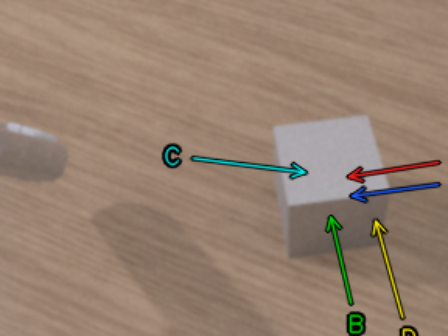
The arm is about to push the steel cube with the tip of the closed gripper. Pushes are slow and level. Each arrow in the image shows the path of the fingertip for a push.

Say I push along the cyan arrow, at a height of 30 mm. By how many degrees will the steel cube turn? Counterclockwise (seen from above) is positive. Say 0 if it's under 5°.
0

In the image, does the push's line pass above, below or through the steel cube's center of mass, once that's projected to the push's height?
Through it

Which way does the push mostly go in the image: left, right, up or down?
right
